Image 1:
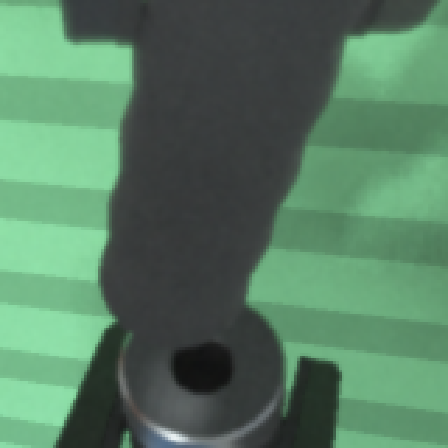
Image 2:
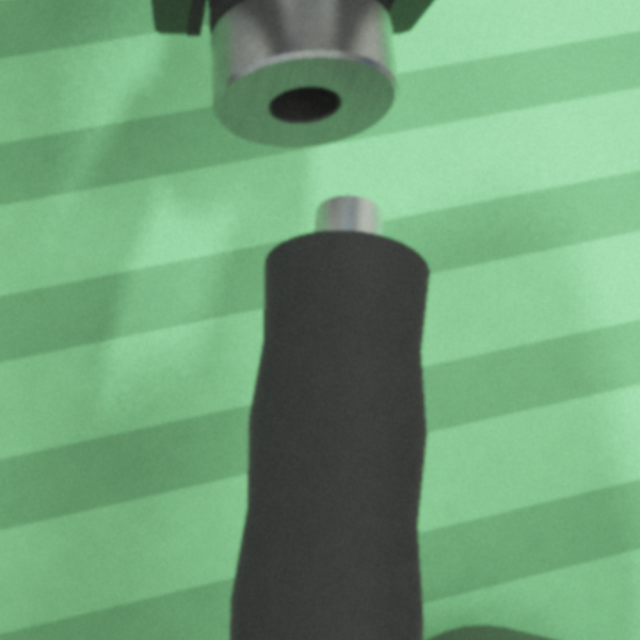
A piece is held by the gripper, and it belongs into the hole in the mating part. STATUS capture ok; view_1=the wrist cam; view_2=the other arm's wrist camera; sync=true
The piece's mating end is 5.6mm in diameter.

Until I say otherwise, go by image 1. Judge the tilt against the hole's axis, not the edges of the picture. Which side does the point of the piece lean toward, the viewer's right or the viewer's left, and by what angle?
The viewer's left, 7°
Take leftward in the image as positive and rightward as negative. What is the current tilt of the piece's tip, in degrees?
7°
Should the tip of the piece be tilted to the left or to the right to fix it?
The tip should be tilted to the right.
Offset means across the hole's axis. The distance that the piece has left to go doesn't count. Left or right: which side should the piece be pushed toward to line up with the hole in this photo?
right
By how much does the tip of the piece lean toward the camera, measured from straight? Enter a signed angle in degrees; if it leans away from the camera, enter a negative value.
-8°
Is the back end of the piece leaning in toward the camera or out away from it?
toward
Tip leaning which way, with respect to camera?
Away from the camera.
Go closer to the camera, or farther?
Closer.
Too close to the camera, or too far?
Too far.
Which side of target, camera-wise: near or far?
Far.
